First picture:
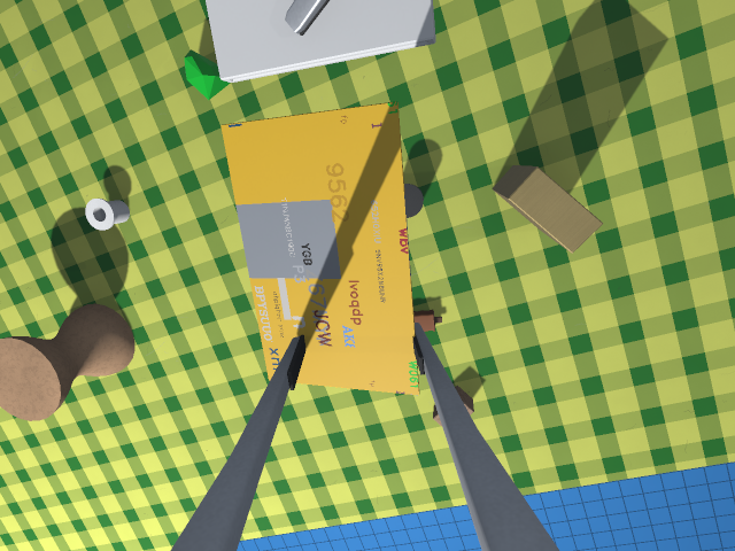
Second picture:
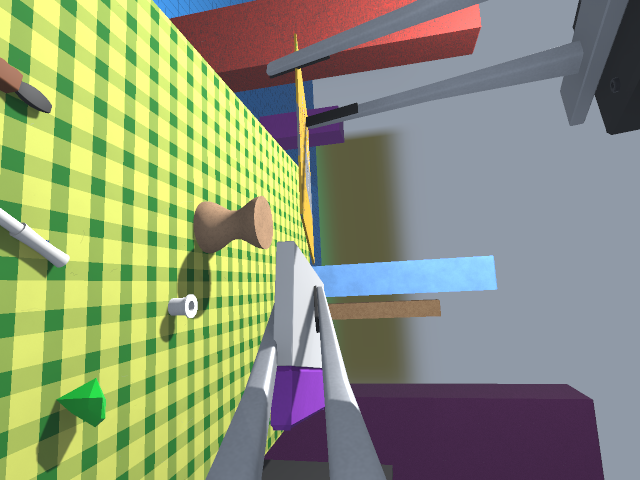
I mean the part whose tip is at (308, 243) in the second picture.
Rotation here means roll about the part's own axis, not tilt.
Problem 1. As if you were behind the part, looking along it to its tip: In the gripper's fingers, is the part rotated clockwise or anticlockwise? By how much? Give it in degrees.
anticlockwise, 20 degrees
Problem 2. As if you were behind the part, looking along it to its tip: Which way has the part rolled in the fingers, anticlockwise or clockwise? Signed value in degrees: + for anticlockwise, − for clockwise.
+20
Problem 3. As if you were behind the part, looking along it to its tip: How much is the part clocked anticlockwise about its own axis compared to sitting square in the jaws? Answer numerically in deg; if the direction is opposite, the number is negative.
+20
